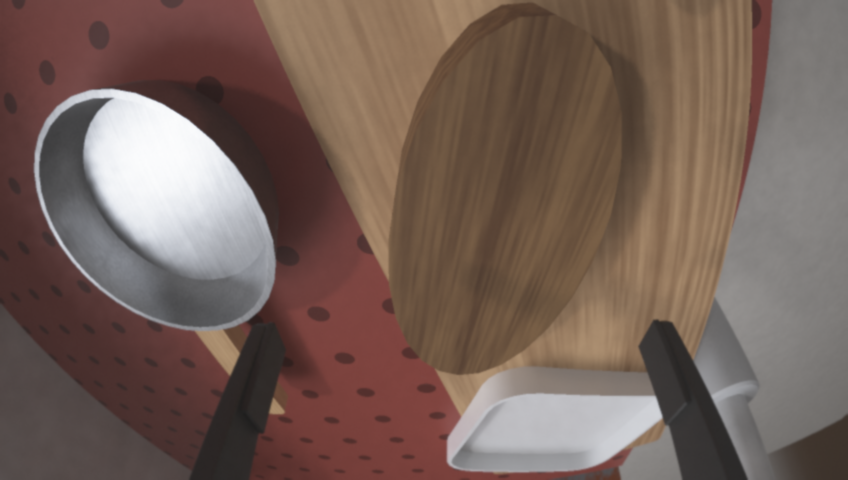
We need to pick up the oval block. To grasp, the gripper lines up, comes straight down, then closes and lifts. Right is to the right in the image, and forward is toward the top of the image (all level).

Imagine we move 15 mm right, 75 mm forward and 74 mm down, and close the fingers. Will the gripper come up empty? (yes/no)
yes

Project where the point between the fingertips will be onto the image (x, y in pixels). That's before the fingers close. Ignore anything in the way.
(510, 8)

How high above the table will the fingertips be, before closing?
19 mm
